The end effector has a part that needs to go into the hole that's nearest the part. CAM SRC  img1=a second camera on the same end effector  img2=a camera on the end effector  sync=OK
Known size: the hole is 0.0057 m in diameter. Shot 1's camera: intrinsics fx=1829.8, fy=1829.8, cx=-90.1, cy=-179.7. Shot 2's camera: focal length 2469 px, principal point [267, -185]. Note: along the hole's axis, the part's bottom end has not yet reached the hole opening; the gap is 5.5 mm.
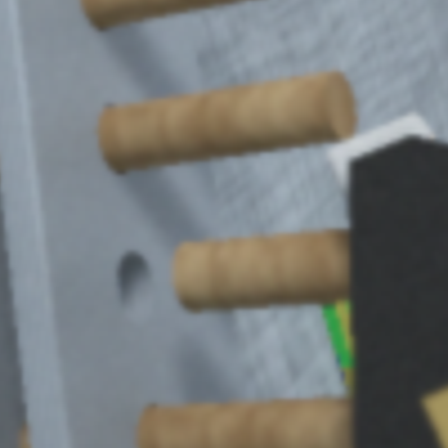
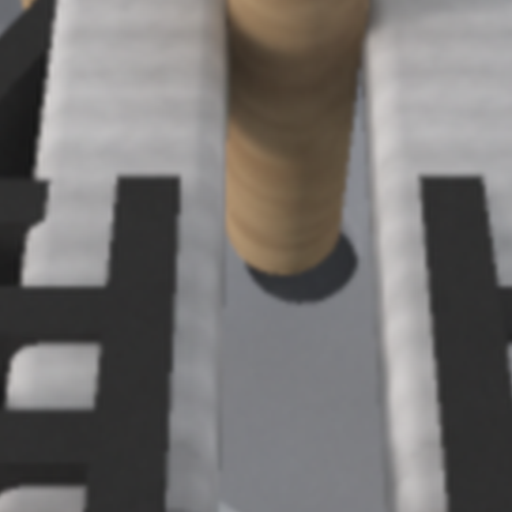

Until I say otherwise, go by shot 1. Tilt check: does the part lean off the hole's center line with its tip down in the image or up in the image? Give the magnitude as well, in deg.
Up, 1°
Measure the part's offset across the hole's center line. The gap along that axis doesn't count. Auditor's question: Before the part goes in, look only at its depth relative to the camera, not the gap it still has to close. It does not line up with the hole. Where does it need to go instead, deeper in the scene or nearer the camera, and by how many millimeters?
Deeper in the scene, 1.1 mm
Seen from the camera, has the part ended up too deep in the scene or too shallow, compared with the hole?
Too shallow
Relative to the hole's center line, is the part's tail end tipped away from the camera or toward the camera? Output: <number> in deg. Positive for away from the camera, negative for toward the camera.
1
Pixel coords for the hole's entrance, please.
[136, 287]
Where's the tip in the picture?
[189, 277]
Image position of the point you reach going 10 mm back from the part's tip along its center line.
[307, 268]
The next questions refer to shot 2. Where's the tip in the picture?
[283, 218]
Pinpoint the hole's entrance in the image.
[301, 246]
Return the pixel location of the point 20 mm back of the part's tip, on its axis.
[295, 34]
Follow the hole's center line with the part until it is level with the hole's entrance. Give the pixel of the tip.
[282, 259]
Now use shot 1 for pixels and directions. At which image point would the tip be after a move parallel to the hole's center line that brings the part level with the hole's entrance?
[128, 283]
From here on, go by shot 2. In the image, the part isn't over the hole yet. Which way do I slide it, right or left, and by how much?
Right, 0.9 mm
